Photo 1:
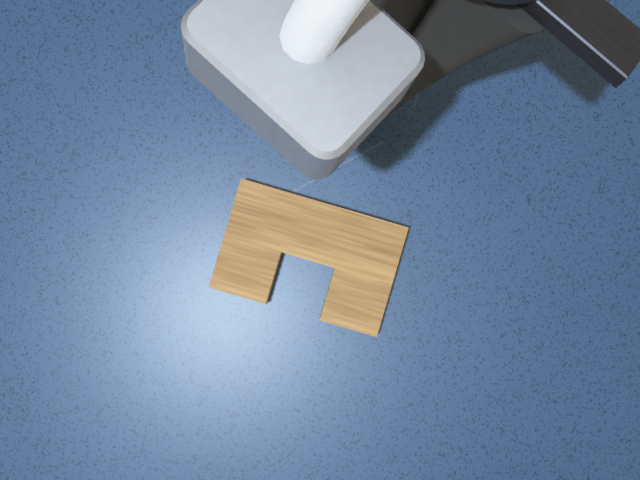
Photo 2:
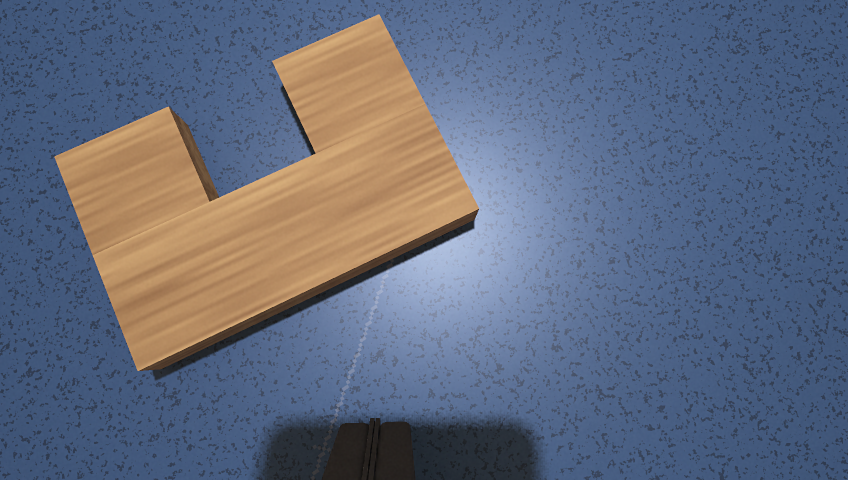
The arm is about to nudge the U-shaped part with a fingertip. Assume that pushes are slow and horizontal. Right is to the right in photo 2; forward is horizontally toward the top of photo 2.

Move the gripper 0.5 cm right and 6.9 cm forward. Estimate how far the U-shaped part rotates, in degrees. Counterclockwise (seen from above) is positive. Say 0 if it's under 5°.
33
